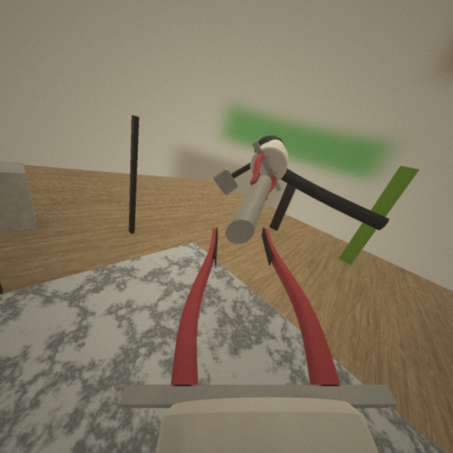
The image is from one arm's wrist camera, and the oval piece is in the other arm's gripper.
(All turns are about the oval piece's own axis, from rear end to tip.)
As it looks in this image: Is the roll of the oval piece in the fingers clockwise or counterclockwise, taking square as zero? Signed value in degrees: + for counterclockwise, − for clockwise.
19.6
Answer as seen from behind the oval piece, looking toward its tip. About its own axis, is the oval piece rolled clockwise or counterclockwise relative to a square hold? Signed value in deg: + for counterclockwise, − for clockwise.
-19.6
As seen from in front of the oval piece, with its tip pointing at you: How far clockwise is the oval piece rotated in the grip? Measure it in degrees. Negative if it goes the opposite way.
-19.6
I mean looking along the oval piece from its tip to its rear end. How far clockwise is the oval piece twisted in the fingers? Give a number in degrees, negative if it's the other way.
-19.6
